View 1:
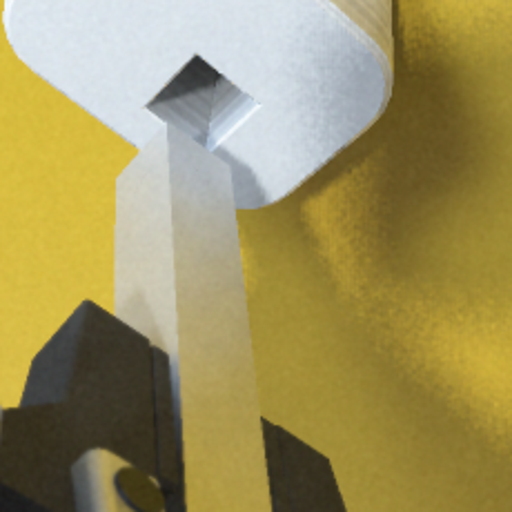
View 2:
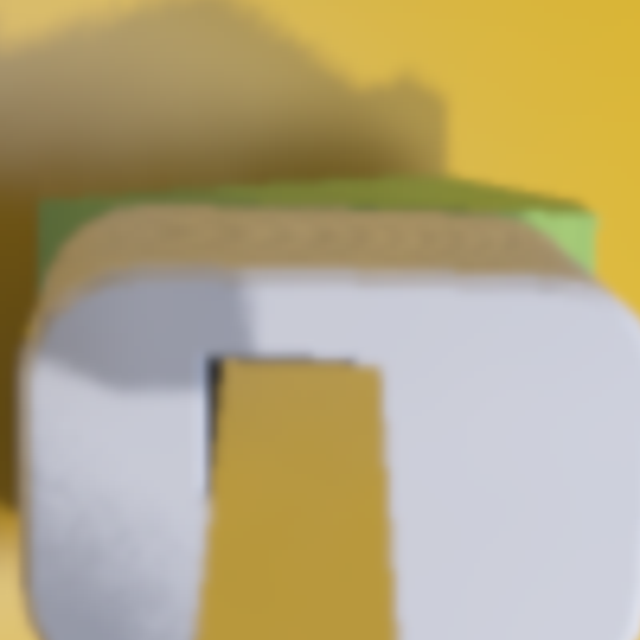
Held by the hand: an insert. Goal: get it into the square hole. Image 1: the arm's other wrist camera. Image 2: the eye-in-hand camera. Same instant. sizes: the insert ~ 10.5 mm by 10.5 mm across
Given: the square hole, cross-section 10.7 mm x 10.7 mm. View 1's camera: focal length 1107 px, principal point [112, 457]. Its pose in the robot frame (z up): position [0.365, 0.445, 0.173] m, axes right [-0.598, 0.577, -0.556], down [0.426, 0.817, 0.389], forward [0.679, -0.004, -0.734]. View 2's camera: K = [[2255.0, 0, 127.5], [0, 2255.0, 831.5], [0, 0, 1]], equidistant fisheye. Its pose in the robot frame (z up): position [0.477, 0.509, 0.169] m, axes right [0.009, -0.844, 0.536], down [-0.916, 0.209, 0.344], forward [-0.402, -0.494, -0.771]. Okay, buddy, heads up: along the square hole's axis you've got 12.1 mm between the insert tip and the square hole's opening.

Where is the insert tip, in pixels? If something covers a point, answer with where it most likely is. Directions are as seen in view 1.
[172, 170]
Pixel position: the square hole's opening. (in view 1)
[200, 107]
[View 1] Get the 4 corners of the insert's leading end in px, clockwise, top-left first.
[166, 119], [229, 164], [177, 218], [115, 177]
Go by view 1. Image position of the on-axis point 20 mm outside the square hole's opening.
[185, 201]
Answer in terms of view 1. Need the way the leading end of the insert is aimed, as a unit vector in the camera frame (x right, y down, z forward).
[0.01, -0.73, 0.69]
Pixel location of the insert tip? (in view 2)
[301, 431]
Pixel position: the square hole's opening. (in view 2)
[277, 428]
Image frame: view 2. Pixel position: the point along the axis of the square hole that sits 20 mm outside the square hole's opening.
[291, 500]
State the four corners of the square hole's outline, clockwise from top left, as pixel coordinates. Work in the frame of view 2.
[205, 355], [353, 358], [348, 500], [203, 497]
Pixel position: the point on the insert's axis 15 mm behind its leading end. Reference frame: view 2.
[299, 523]
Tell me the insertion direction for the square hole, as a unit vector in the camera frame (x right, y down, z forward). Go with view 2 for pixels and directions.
[0.02, -0.40, 0.92]
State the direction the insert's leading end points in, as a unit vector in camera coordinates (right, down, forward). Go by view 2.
[0.08, -0.53, 0.84]
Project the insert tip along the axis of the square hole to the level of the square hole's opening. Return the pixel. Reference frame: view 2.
[292, 393]
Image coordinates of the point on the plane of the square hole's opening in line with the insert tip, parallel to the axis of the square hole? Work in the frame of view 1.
[182, 116]
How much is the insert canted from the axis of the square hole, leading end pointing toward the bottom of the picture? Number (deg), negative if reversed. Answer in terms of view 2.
-8.7
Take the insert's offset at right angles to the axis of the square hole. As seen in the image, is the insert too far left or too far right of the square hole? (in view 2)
Too far right
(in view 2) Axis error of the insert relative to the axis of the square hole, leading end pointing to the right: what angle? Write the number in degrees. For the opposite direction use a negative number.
3.4
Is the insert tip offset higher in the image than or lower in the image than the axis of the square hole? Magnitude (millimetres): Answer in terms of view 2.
3 mm higher
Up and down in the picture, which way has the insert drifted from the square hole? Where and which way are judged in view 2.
Up
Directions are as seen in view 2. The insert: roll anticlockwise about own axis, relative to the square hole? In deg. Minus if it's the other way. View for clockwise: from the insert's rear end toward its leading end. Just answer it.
0.6
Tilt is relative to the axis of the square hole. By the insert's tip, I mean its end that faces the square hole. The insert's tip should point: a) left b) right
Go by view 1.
b
